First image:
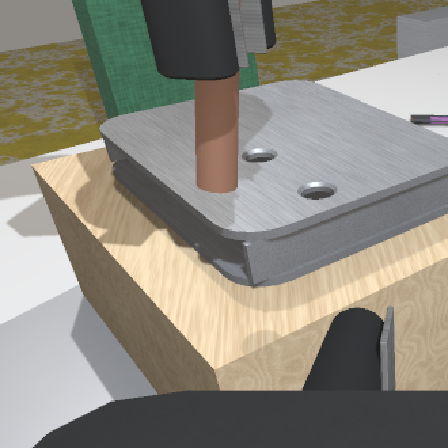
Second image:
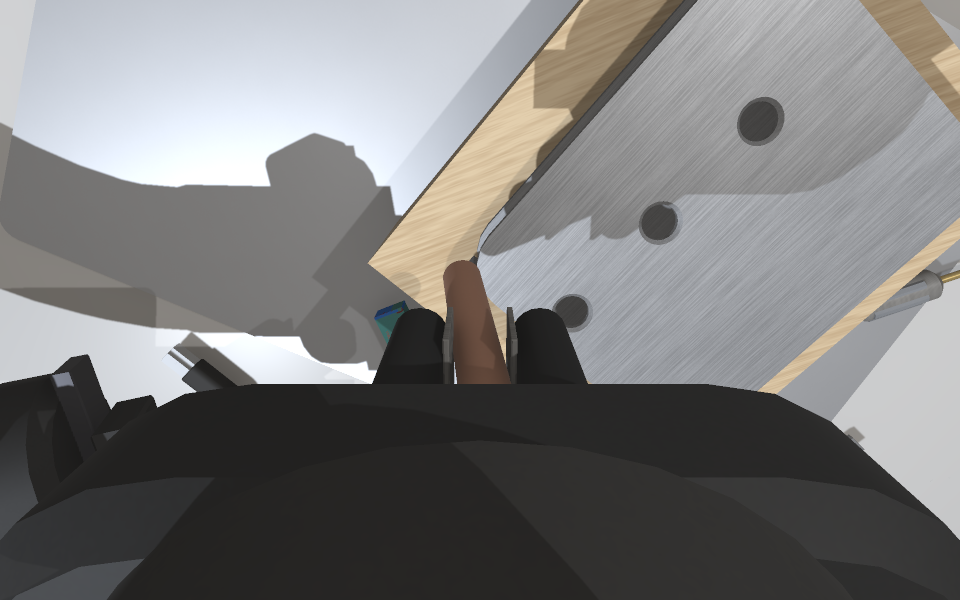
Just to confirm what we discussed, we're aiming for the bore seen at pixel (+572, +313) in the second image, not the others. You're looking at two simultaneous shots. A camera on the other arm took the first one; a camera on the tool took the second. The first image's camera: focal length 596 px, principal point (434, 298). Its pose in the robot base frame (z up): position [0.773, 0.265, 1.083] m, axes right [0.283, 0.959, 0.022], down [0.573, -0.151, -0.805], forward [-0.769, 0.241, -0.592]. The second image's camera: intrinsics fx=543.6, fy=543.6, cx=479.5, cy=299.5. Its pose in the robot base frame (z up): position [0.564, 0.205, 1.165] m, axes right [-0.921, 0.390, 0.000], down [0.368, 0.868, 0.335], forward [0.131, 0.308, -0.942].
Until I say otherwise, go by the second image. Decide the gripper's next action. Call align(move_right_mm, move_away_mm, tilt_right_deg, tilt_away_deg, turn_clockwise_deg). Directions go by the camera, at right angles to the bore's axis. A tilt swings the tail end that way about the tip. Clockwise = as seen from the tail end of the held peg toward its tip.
align(34.0, 27.9, -5, -10, 0)

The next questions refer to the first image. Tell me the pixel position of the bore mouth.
(317, 190)

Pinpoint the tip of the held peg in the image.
(217, 185)

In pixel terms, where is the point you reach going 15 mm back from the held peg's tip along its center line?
(217, 138)

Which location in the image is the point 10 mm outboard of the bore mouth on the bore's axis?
(315, 165)

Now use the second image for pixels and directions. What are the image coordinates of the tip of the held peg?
(461, 277)

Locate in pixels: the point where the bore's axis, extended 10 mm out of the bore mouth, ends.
(576, 323)

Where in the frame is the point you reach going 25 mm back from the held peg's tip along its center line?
(470, 316)

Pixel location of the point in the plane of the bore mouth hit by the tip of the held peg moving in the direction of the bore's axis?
(463, 261)

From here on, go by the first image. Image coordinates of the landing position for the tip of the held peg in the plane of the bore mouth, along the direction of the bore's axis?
(228, 238)
